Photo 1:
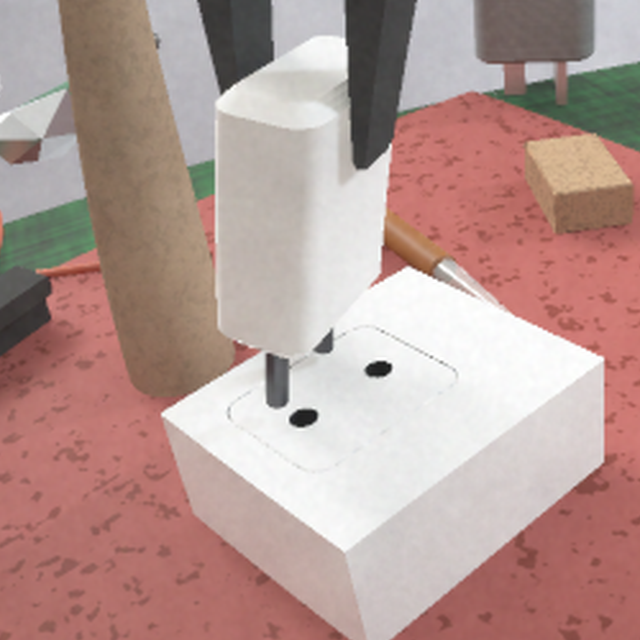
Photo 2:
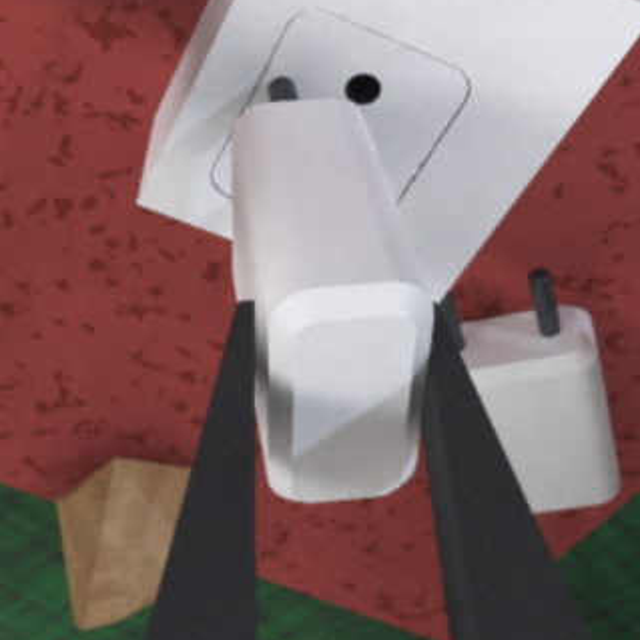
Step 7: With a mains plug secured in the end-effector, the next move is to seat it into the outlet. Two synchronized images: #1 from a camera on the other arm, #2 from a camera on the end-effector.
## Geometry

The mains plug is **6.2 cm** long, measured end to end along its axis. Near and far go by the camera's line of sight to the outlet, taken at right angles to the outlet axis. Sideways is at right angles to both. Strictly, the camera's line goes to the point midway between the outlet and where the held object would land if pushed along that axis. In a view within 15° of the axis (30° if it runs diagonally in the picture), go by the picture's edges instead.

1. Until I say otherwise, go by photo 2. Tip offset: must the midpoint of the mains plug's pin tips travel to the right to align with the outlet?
yes
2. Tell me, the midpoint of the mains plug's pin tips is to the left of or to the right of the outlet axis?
left
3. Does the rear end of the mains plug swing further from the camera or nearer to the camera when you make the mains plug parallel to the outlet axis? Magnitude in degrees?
3 degrees further
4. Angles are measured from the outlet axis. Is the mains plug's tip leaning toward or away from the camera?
It's leaning away from the camera.
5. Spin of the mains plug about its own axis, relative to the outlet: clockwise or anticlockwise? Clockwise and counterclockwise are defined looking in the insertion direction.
anticlockwise
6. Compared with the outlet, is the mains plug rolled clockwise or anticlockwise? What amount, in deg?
24 degrees anticlockwise
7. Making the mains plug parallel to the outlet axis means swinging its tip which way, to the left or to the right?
right
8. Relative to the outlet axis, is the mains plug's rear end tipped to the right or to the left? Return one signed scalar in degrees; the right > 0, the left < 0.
10
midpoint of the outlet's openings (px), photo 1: (341, 392)
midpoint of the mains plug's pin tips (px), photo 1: (300, 375)
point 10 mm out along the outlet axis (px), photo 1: (334, 349)
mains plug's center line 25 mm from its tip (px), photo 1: (302, 263)
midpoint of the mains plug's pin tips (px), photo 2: (280, 140)
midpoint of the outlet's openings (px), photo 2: (335, 135)
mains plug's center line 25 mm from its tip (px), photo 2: (303, 232)
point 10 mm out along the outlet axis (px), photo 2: (335, 172)
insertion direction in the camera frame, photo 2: [0.07, -0.67, 0.74]
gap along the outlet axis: 2.3 mm
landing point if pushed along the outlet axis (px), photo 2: (280, 132)
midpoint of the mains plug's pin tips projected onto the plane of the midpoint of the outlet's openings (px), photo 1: (302, 385)
